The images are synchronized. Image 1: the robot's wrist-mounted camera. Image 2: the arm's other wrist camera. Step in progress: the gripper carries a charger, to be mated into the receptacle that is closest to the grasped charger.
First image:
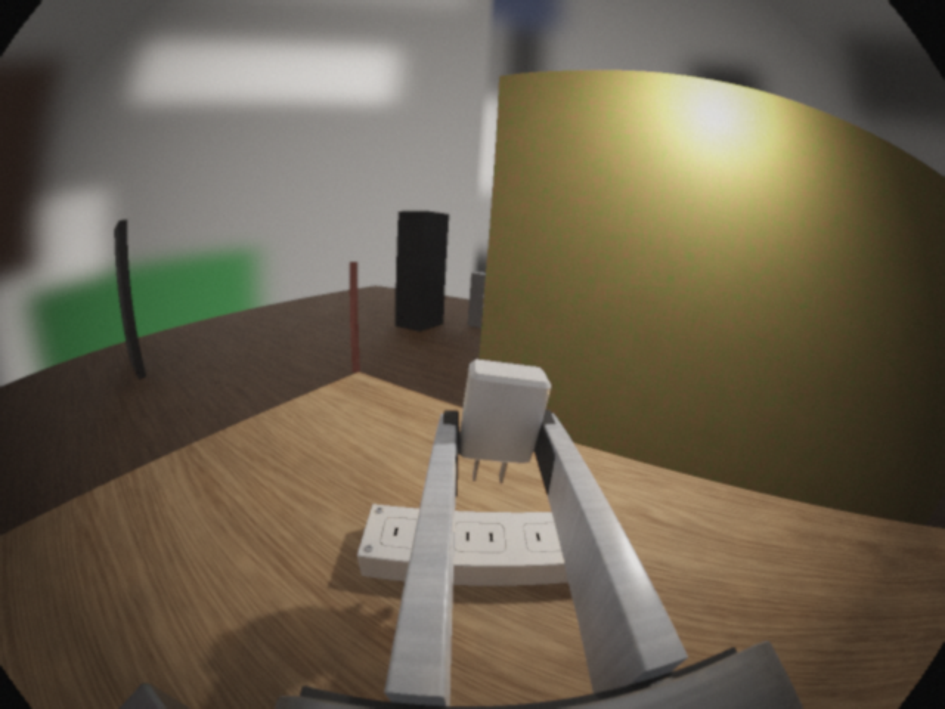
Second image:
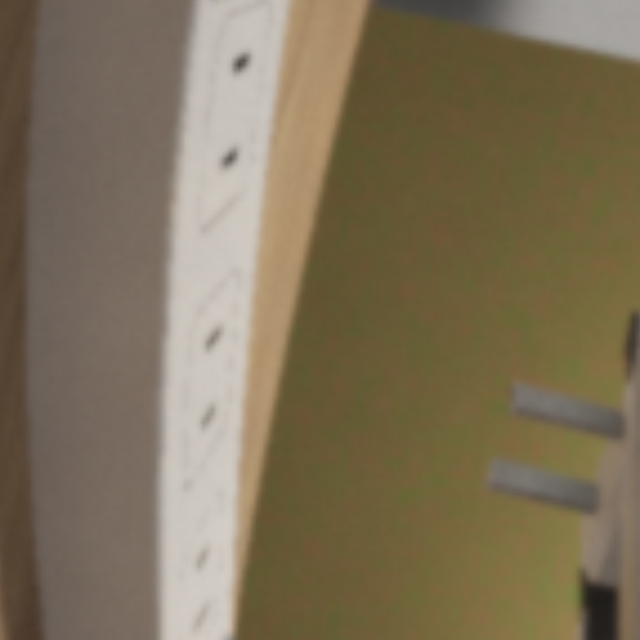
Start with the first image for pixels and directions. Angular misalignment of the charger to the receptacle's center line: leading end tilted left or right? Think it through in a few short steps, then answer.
Leading end at (487, 479)
50 mm back along its center line: (507, 383)
If it were straight, that would be at (498, 382)
The difference has a component of 9.0 px right
At about 2.48 px/mm, that's 9.0 / 2.48 = 3.6 mm
Its tail end leans asin(3.6 / 50) = 4° that way, so its leading end points left
So: Left

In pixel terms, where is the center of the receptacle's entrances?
(479, 537)

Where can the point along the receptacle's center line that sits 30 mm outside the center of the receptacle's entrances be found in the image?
(484, 497)

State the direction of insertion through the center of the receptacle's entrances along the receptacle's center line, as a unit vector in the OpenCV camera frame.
[-0.06, 0.94, 0.35]

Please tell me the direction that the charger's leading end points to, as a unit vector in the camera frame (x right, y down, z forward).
[-0.14, 0.93, 0.35]

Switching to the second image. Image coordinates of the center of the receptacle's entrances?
(210, 378)

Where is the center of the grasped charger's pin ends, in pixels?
(499, 435)

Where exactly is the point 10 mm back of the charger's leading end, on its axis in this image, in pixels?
(568, 453)

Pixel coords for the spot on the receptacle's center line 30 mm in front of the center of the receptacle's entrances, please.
(417, 422)

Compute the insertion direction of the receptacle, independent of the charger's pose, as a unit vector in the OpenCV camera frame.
[-0.98, -0.20, -0.07]

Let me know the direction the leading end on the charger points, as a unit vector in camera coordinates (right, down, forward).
[-0.96, -0.26, -0.09]

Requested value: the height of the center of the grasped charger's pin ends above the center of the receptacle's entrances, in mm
41.6

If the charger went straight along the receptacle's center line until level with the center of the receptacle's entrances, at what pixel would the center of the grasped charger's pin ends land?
(212, 376)

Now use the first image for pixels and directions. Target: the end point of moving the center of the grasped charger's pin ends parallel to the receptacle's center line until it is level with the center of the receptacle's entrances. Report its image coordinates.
(479, 536)
